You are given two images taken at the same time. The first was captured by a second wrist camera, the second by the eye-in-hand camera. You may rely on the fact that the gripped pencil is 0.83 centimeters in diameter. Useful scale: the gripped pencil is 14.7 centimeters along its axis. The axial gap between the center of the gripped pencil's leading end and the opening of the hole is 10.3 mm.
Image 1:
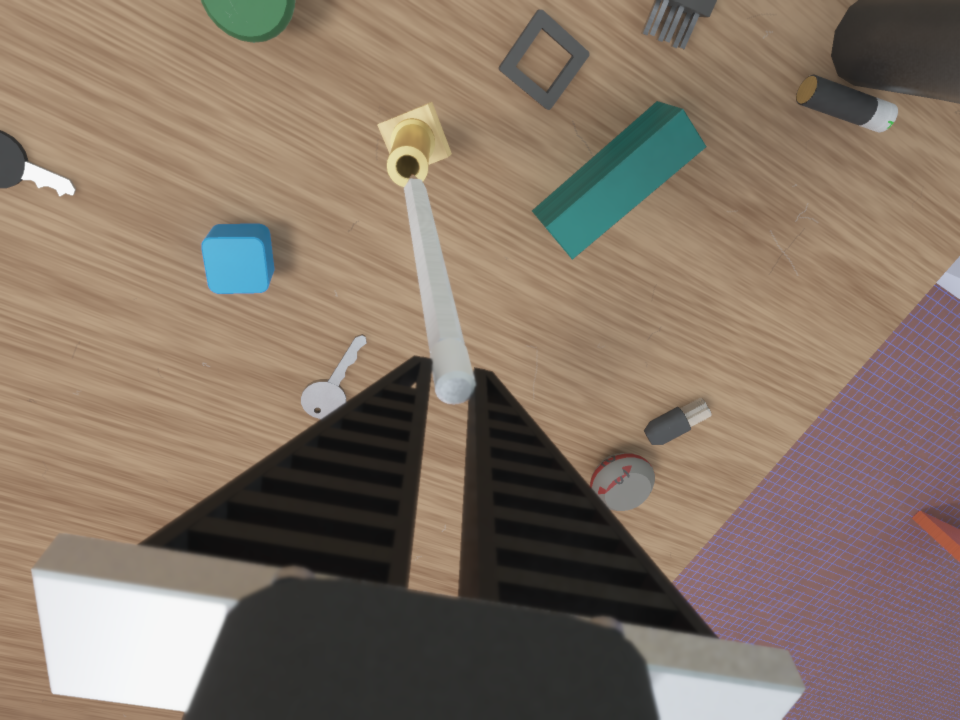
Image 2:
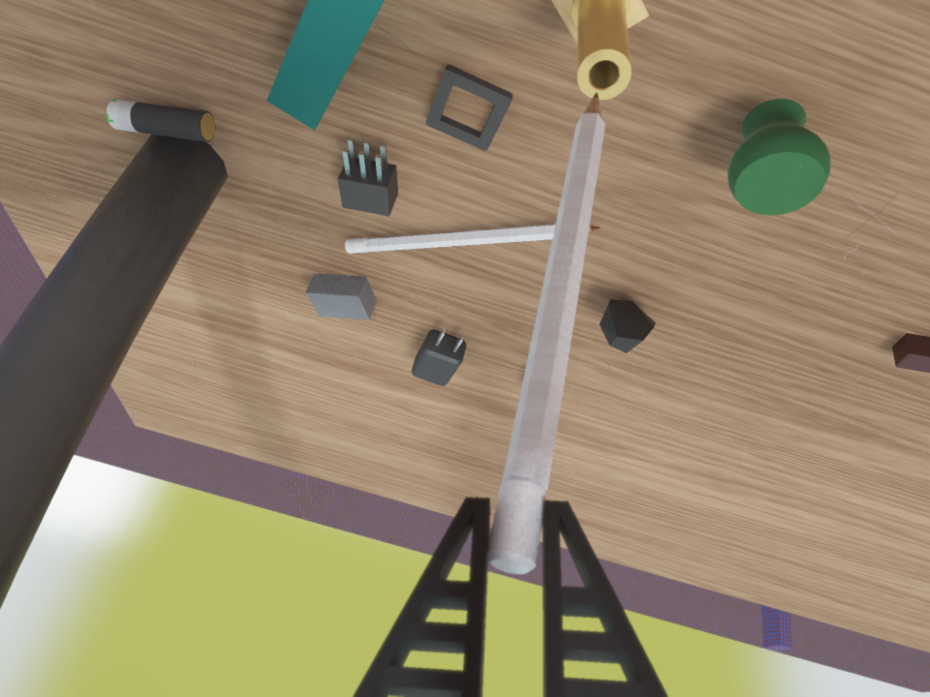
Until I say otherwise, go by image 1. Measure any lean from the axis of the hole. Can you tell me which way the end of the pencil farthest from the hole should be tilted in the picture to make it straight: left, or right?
Left
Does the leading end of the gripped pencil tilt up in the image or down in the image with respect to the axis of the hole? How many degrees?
up, 2°
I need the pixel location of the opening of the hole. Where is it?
(407, 167)
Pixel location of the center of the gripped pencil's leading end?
(412, 174)
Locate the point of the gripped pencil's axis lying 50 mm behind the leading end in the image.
(421, 220)
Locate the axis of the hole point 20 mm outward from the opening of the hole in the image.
(404, 180)
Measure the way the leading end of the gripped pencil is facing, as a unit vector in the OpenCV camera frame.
[-0.15, -0.54, 0.83]
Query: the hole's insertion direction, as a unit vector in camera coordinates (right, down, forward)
[-0.04, -0.51, 0.86]
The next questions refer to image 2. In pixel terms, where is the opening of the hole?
(604, 75)
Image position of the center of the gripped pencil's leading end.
(596, 93)
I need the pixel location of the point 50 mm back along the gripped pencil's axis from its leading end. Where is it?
(577, 196)
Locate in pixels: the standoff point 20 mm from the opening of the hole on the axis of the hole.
(605, 111)
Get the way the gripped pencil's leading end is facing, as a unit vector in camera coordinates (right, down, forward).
[0.22, -0.77, 0.59]
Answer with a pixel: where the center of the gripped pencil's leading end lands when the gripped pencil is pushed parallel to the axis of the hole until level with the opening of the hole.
(596, 75)
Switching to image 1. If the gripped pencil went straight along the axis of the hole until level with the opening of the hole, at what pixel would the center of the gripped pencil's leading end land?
(413, 168)
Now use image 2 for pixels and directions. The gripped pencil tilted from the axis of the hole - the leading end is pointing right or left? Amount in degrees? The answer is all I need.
right, 6°
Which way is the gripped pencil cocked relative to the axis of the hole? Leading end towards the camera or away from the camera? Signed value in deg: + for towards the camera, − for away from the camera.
-1
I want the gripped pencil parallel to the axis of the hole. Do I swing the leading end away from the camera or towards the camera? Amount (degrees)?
towards, 1°
